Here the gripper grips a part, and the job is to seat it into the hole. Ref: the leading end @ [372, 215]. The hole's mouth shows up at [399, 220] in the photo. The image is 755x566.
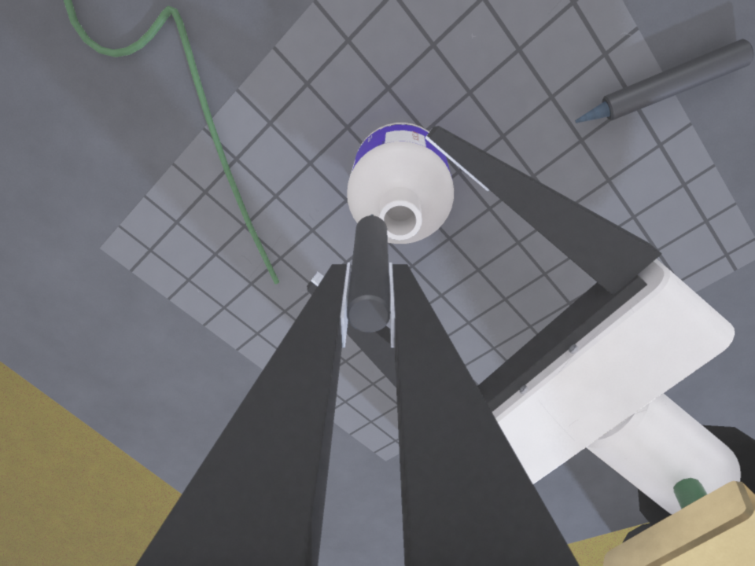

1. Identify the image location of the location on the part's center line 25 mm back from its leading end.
[371, 234]

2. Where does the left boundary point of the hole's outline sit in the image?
[383, 219]

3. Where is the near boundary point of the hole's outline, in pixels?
[401, 205]

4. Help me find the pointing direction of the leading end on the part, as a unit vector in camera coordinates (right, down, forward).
[0.00, -0.48, 0.88]

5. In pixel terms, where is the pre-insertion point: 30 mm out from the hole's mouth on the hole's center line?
[399, 247]

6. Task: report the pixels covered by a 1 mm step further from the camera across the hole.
1.7

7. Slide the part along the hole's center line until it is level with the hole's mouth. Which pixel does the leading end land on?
[372, 215]

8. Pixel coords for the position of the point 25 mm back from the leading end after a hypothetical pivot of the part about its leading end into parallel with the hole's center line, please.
[369, 237]

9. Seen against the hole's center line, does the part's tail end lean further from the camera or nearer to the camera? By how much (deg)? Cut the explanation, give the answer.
3° nearer

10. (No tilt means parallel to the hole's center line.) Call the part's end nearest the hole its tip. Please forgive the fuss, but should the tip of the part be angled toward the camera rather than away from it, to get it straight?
Yes

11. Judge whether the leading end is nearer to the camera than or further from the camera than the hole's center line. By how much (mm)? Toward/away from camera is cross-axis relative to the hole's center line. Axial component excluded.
1.9 mm nearer

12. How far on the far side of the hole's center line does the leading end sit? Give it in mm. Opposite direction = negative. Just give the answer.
-1.9

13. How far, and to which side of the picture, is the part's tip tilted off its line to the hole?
2° to the left

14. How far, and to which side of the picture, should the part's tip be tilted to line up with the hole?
2° to the right
